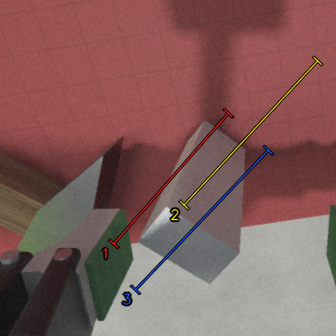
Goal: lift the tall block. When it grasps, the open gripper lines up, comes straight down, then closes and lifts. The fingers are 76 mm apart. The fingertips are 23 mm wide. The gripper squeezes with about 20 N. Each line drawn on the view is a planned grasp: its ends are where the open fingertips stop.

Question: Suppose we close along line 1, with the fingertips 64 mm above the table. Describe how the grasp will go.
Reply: It's held firmly, and lifts cleanly.
